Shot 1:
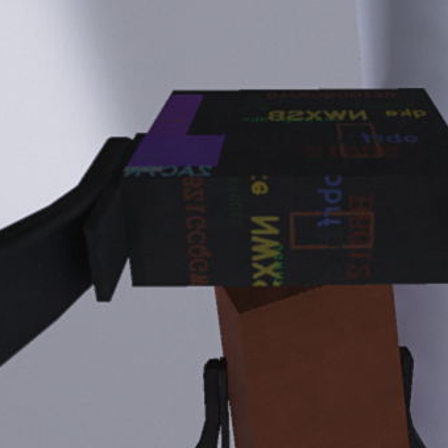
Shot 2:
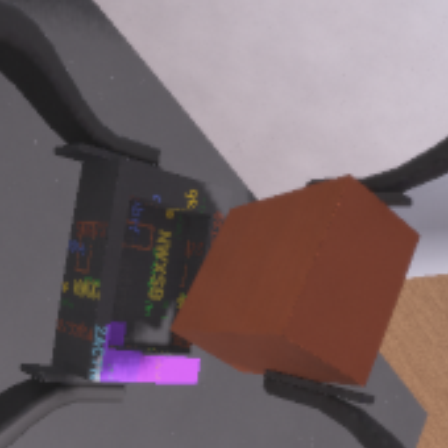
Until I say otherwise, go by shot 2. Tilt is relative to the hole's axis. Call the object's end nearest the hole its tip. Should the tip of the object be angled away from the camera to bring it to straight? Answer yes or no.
no
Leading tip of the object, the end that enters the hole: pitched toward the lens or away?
Away
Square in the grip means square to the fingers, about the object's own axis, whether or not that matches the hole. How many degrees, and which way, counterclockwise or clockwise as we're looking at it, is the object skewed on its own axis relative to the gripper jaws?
18 degrees clockwise
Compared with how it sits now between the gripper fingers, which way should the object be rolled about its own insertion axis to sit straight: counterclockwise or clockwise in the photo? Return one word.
counterclockwise
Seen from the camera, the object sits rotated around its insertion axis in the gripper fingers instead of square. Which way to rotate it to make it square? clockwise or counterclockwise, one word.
counterclockwise
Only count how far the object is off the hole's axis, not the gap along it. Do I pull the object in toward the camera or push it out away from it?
Pull it in toward the camera, 10.8 mm.
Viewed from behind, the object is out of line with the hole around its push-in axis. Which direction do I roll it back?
Counterclockwise
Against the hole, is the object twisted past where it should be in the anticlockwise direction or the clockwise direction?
clockwise
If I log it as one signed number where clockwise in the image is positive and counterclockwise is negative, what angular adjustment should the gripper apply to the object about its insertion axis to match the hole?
-23°
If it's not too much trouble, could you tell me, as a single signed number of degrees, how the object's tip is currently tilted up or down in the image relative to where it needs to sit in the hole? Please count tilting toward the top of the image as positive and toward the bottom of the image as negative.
-6°
